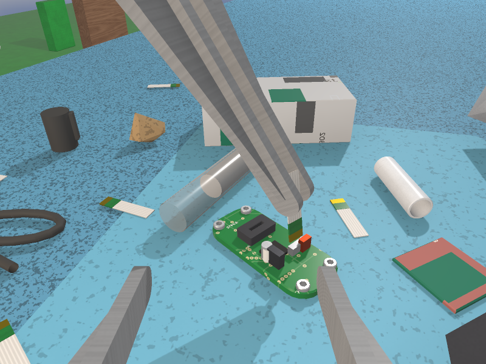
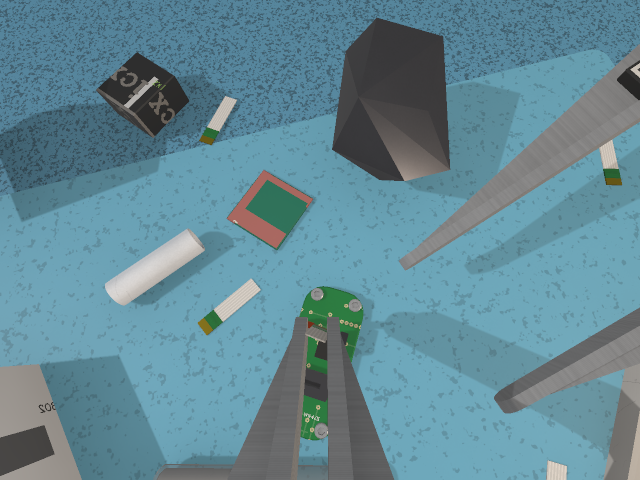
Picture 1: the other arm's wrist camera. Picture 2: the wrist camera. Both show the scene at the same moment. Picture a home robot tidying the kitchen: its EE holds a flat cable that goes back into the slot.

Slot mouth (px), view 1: (256,225)
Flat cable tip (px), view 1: (295,238)
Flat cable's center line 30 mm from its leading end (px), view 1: (292,181)
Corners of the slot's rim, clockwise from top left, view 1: (248,228), (261,221), (264,222), (251,230)
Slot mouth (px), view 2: (310,383)
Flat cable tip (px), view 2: (322,327)
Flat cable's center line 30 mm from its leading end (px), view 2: (315,336)
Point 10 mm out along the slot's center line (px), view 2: (308,386)
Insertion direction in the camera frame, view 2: [0.02, 0.29, 0.96]
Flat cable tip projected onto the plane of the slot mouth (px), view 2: (322,328)
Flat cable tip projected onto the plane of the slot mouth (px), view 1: (295,248)
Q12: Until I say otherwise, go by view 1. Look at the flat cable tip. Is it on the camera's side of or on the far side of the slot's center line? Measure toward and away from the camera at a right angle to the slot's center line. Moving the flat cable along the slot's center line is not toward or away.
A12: Camera's side
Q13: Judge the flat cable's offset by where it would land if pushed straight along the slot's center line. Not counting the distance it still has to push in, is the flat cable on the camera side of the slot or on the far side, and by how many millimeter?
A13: On the camera side, 15.2 mm.
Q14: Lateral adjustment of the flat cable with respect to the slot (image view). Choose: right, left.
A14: Left
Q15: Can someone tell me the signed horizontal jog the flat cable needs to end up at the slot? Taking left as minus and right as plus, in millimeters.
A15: -19.4 mm
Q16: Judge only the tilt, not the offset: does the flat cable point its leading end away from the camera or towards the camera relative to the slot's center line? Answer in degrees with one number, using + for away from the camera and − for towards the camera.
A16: -6
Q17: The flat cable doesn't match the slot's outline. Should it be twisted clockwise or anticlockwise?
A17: anticlockwise
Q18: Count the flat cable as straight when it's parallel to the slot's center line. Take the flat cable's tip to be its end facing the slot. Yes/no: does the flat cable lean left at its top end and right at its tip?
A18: yes
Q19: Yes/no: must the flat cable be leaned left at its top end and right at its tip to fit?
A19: no
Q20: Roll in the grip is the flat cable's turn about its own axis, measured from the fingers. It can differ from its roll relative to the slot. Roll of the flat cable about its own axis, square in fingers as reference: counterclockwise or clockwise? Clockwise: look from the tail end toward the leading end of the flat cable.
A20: Clockwise
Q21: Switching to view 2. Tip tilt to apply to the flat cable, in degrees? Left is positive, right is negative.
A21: +3°
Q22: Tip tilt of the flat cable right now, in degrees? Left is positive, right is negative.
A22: -3°
